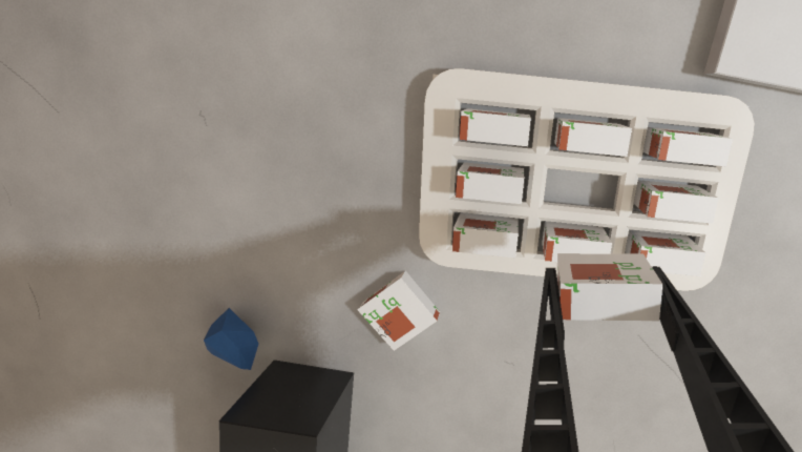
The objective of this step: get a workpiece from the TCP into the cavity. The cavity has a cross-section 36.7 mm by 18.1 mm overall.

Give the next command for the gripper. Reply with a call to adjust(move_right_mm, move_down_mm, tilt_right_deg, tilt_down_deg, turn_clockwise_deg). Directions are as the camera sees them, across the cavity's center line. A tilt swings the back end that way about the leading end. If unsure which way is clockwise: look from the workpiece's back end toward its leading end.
adjust(1.7, -14.7, 2, 0, 6)
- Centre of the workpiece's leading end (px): (599, 269)
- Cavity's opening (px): (582, 190)
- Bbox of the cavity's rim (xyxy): [543, 168, 622, 212]
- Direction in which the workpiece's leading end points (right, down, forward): [0.07, -0.33, 0.94]
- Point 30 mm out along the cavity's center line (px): (589, 203)
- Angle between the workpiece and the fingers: 16°
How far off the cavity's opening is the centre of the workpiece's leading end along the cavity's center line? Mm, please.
Hard to tell when looking along the axis: about 67 to 95 mm. A side view would settle it.
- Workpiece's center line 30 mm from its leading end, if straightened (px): (613, 300)
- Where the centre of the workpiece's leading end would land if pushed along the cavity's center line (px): (577, 219)
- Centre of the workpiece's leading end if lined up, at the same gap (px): (606, 230)
